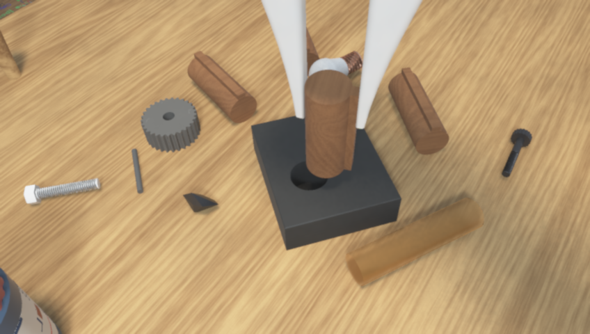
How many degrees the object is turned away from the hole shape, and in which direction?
31° clockwise
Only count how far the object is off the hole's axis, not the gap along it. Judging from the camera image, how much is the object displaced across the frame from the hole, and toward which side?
11.0 mm toward the right
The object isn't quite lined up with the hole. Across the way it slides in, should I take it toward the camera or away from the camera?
away
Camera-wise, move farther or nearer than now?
Farther
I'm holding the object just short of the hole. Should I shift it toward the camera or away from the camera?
I should shift it away from the camera.
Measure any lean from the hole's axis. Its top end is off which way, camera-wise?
Toward the camera.
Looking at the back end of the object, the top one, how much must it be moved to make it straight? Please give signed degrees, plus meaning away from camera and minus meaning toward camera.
+6°
